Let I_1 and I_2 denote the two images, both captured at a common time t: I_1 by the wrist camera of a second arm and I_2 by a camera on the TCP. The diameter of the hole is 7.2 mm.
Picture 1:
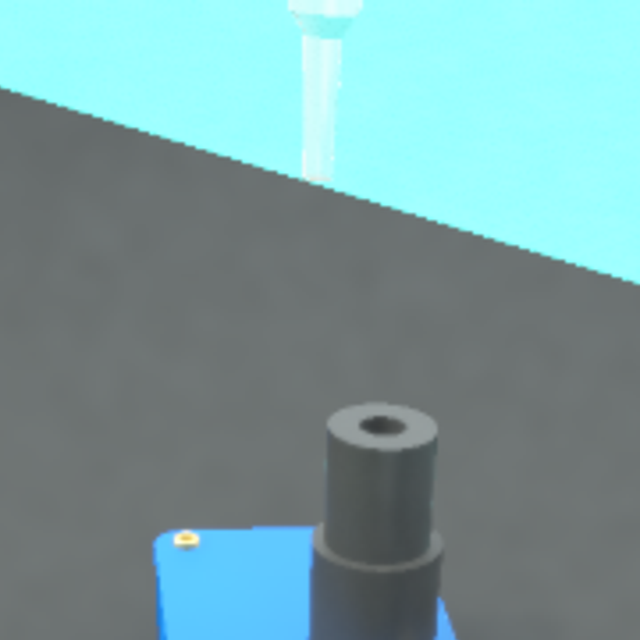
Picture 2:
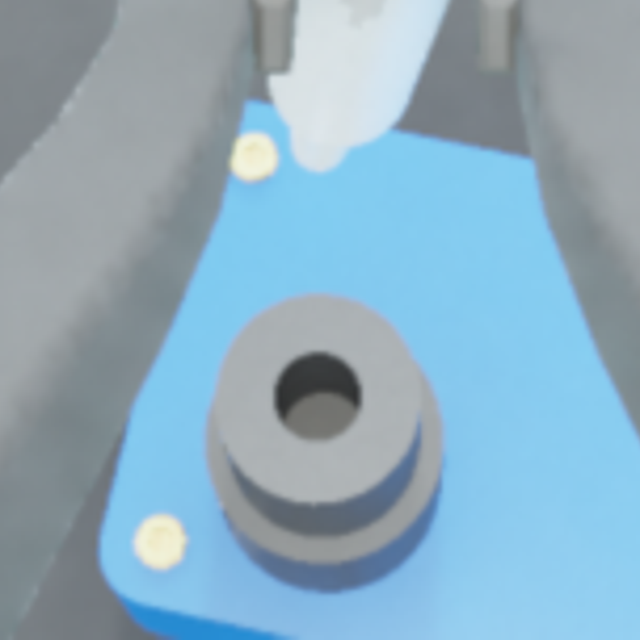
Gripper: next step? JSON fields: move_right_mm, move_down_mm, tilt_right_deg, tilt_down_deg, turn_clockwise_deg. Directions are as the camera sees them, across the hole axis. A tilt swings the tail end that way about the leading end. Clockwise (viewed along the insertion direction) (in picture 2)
{"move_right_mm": -1.0, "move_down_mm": 11.0, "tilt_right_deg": -5, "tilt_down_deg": -3, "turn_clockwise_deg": 0}
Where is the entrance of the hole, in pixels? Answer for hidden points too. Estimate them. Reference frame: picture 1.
[382, 426]
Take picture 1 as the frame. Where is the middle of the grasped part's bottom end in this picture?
[317, 178]
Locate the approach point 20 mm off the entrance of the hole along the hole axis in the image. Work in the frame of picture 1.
[389, 295]
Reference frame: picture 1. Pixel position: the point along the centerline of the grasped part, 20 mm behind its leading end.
[324, 19]
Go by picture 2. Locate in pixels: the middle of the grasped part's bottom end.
[319, 143]
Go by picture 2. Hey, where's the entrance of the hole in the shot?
[317, 396]
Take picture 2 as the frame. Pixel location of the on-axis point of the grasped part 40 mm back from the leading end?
[362, 4]
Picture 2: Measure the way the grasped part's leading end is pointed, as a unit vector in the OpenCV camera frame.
[-0.09, 0.39, 0.91]
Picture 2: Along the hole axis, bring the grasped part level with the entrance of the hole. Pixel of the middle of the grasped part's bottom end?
[331, 259]
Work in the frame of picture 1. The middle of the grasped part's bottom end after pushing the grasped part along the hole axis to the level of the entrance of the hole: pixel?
[311, 430]
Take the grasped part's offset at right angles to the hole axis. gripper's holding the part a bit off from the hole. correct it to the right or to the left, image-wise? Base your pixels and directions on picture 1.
to the right
